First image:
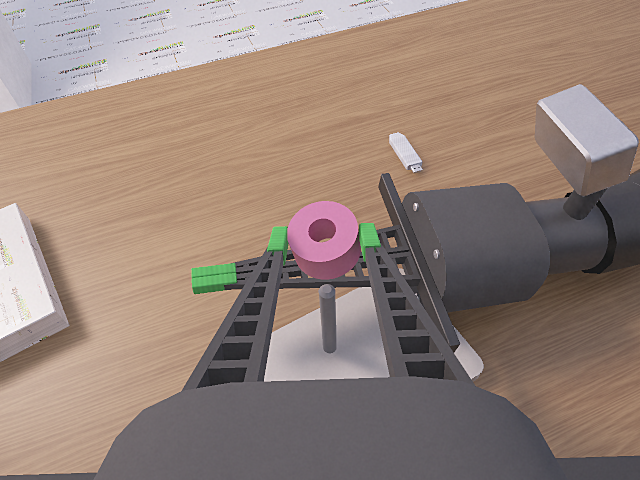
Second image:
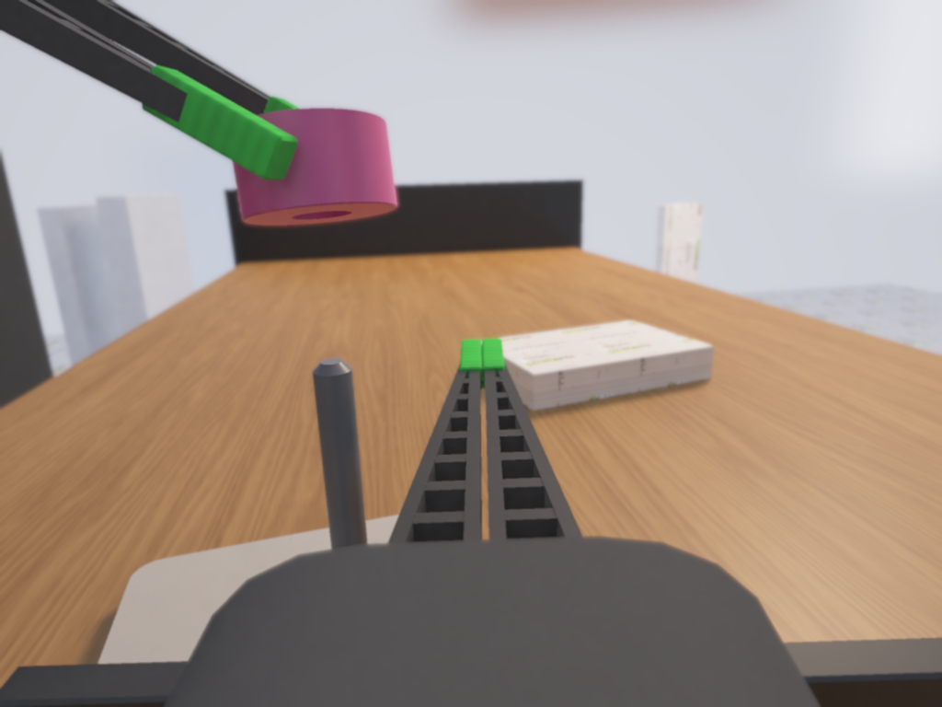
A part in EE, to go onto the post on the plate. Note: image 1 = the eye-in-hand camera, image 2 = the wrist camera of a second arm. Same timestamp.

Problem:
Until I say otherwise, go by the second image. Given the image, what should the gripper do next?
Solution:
Tilt the part's top 3 deg to the right and 9 deg toward the viewer, pivoting on its leading end. Move the part 0.002 m away from the viewer. Then slide it straight on.
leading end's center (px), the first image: (327, 249)
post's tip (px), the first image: (326, 289)
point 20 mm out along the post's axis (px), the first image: (325, 265)
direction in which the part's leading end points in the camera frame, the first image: [0.15, 0.52, 0.84]
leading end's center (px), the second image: (322, 215)
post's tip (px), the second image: (331, 361)
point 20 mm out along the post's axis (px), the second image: (322, 265)
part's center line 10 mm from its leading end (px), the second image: (314, 162)
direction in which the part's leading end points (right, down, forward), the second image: [0.11, 0.98, 0.14]
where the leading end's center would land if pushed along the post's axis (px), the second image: (336, 363)
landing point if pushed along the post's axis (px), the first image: (329, 286)
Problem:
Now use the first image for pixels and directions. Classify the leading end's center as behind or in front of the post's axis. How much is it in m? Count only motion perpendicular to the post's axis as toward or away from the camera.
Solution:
0.002 m behind
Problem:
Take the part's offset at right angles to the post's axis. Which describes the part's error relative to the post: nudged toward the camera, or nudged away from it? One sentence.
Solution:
It's nudged away from the camera.
